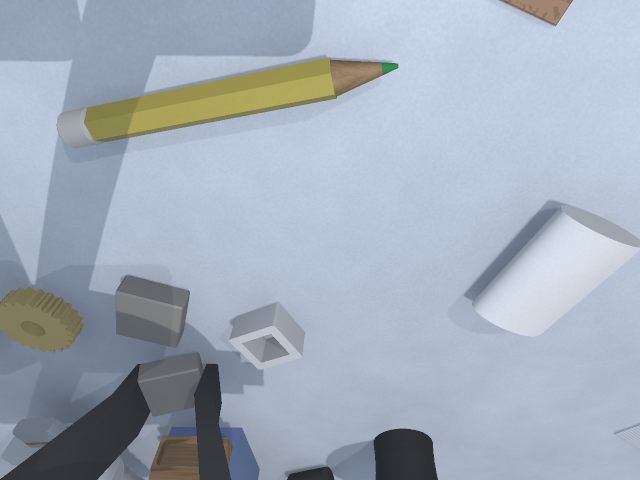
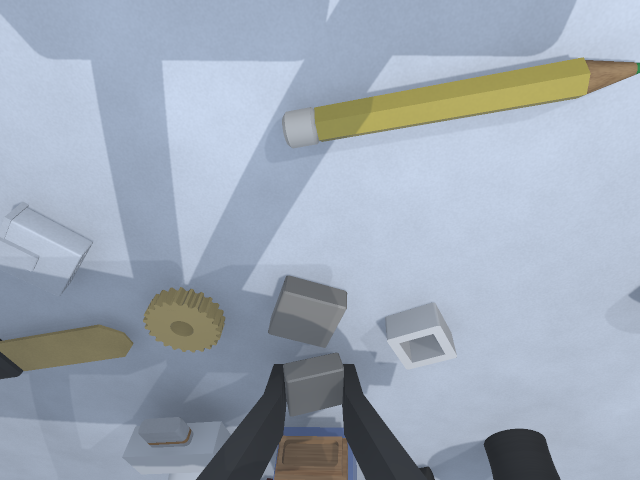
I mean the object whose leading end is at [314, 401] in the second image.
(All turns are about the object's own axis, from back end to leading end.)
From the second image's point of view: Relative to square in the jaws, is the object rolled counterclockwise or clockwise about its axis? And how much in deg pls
14° counterclockwise

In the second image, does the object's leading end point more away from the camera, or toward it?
Away

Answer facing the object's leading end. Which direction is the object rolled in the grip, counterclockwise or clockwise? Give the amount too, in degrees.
14° clockwise
